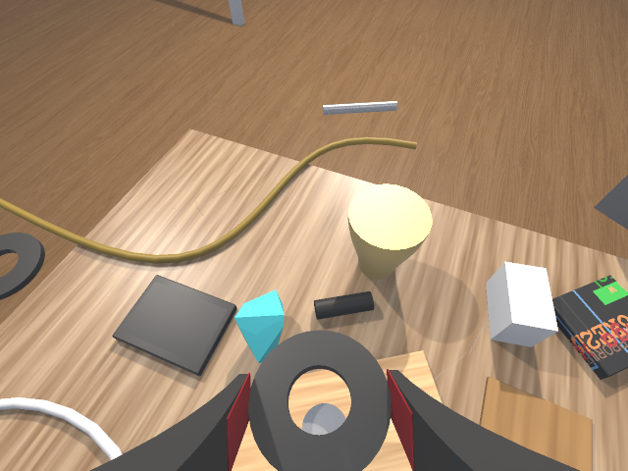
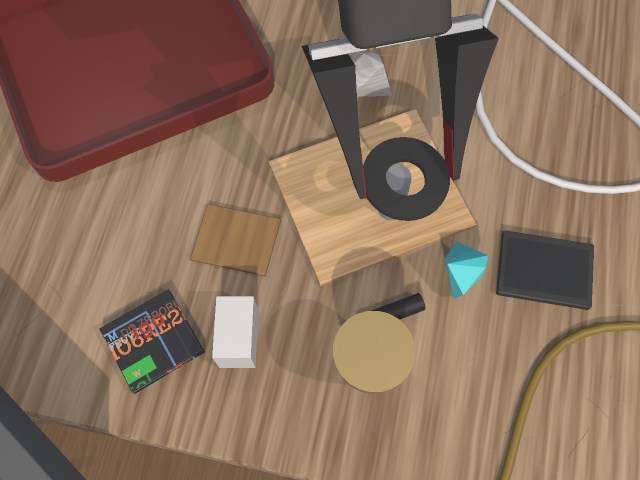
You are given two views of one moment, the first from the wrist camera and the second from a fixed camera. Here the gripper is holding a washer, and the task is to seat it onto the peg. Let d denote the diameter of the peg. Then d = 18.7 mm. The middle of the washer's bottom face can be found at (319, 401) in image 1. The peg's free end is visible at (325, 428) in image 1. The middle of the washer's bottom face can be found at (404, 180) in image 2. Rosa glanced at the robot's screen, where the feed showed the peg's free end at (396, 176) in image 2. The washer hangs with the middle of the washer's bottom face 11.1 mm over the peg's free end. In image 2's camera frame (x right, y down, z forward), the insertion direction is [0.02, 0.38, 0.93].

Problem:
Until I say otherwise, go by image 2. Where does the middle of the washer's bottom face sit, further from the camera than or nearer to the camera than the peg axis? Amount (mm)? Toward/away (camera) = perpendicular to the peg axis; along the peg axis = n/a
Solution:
nearer, 7.0 mm

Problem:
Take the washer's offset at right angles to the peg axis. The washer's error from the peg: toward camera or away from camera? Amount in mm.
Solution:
Toward camera, 7.0 mm.

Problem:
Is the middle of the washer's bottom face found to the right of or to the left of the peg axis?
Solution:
right
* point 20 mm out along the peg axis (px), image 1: (325, 422)
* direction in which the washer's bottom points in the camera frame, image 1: [0.07, 0.61, 0.79]
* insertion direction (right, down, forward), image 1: [0.01, 0.56, 0.83]
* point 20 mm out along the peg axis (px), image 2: (399, 161)
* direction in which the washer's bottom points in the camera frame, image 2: [-0.05, 0.33, 0.94]
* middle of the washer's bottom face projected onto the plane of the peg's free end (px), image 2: (403, 188)
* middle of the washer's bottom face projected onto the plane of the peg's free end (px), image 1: (319, 405)
